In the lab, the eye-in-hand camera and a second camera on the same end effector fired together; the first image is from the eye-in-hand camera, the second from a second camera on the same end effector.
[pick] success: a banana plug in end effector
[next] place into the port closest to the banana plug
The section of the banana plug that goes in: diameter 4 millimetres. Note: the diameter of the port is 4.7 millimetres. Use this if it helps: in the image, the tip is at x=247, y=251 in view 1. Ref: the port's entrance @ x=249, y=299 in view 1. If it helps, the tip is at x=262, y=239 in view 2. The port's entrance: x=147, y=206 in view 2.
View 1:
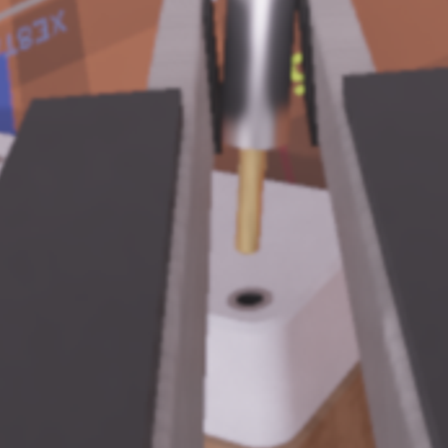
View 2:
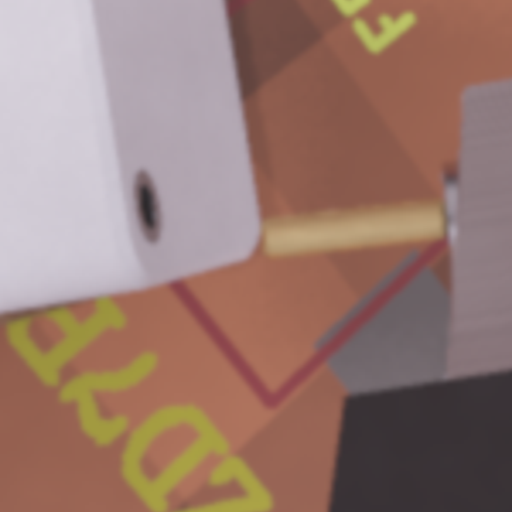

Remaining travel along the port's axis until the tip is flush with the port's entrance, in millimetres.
13.2 mm
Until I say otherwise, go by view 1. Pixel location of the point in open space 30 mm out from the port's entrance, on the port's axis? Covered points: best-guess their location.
x=235, y=128
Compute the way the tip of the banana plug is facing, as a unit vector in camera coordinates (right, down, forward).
[-0.06, 0.99, 0.12]
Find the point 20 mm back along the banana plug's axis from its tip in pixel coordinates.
x=254, y=126
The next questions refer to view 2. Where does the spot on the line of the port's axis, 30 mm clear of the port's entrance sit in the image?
x=435, y=158
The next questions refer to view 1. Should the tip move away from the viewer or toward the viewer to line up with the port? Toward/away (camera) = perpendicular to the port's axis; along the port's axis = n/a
Away
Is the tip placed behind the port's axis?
No
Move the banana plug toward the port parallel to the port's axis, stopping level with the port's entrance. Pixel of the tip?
x=253, y=328
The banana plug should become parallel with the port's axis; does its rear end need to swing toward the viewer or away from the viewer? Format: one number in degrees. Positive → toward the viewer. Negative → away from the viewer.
6
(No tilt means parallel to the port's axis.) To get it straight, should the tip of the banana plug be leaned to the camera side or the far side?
Lean it 6° to the far side.
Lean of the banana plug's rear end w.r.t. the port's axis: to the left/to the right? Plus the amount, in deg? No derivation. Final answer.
8 degrees right
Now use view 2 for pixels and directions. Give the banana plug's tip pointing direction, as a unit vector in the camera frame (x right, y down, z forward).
[-0.99, 0.11, -0.10]
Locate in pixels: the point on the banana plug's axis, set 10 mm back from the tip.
x=365, y=227
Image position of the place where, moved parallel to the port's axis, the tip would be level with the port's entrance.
x=130, y=261
